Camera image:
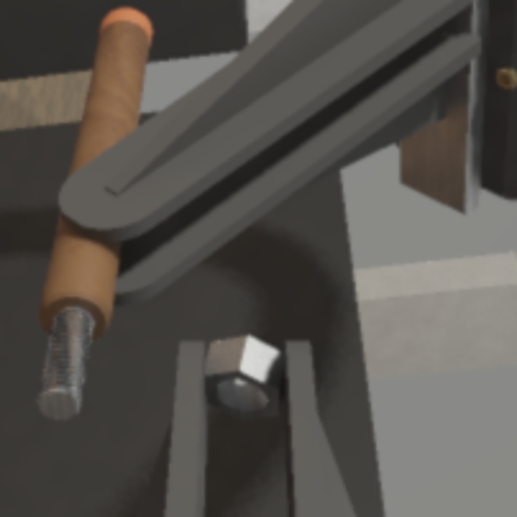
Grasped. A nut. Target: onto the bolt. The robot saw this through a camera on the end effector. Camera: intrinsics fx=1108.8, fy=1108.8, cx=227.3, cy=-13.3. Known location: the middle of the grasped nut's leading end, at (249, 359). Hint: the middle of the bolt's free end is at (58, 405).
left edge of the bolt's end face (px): (37, 404)
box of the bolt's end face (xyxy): [37, 390, 79, 420]
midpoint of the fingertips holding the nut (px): (245, 365)
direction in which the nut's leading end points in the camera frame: [0.22, -0.61, 0.76]
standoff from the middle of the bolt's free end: 4.8 mm
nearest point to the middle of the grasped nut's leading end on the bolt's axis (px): (53, 435)
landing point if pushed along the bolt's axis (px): (249, 331)

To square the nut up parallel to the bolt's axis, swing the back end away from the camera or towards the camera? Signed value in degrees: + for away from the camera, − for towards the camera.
-12

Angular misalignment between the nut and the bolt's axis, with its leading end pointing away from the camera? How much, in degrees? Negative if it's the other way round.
-12

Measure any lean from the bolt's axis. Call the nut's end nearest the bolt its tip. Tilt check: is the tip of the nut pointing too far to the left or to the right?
right

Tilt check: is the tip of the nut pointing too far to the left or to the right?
right

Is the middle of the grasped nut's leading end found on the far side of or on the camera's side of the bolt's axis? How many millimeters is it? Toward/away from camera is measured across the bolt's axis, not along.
16.3 mm to the camera's side

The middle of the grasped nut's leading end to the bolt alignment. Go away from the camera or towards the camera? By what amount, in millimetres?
16.3 mm away

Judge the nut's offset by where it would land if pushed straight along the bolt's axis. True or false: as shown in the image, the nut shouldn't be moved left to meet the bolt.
False

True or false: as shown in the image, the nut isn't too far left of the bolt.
True
